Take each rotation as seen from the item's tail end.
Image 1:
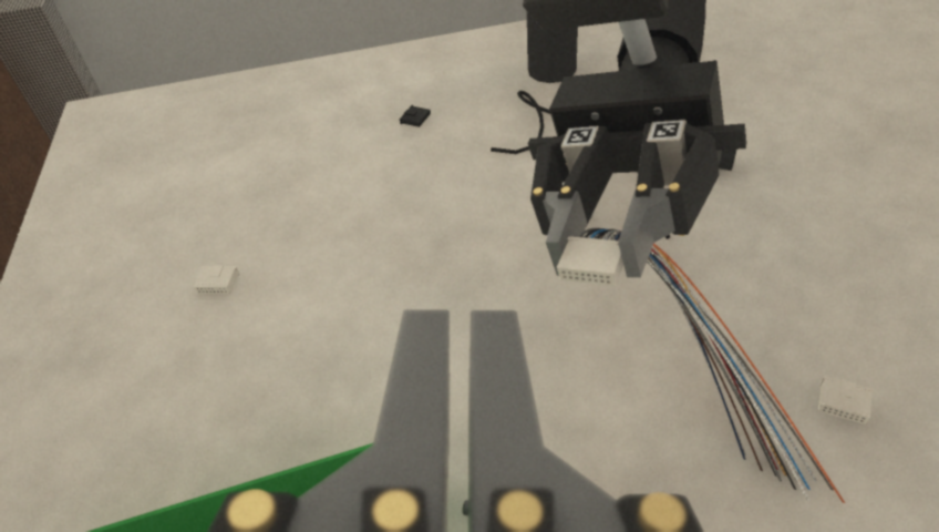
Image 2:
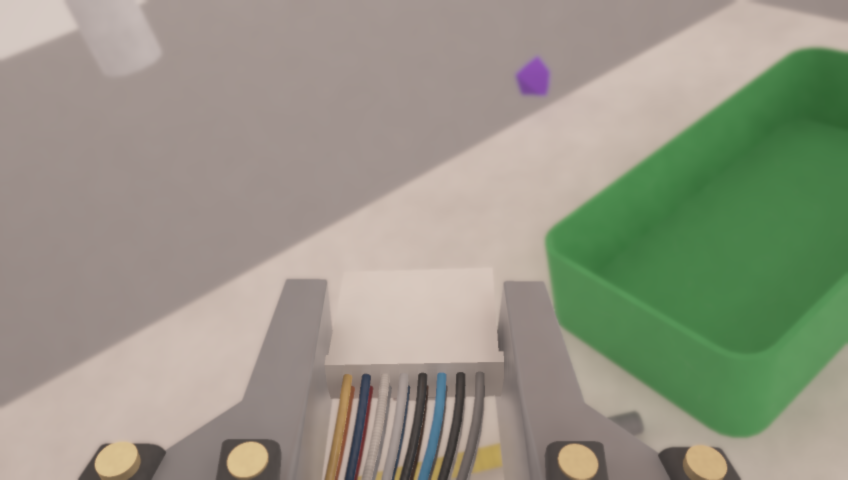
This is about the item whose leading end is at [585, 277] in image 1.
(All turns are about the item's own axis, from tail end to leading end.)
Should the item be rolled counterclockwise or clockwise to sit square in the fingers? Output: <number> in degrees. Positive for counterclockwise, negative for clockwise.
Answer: -5

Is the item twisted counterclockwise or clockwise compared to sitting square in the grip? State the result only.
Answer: Counterclockwise
